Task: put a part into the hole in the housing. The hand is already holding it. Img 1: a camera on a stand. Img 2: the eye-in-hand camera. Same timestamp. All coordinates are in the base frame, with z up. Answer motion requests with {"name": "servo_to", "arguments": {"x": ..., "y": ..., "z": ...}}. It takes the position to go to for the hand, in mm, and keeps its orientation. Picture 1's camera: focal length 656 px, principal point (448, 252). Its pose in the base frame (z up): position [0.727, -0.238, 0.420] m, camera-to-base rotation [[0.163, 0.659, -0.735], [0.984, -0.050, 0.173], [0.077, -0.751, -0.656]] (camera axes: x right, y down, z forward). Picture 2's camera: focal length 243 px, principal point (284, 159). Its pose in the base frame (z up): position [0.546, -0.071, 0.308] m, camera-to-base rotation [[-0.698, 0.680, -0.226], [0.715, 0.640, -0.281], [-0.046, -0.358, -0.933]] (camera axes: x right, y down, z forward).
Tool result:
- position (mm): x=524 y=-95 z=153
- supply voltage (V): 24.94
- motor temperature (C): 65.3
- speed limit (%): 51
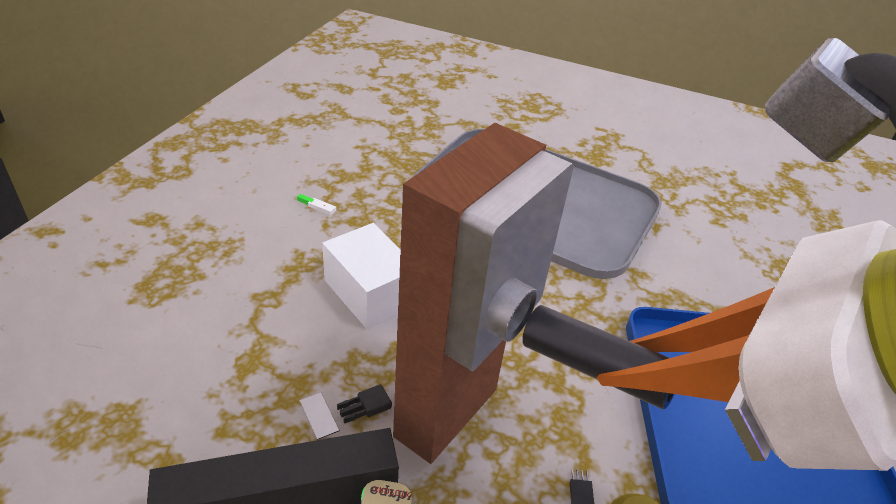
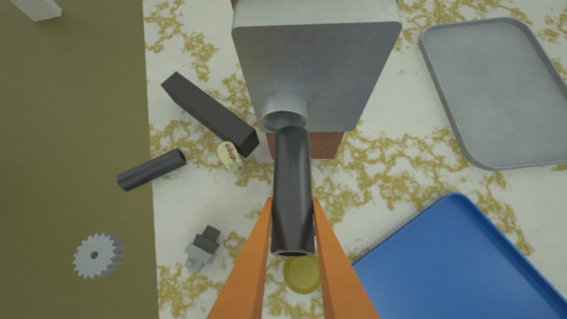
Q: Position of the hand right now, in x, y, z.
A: x=524 y=-95 z=153

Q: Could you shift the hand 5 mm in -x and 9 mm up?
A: {"name": "servo_to", "arguments": {"x": 519, "y": -95, "z": 162}}

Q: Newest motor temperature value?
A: 65.3 C
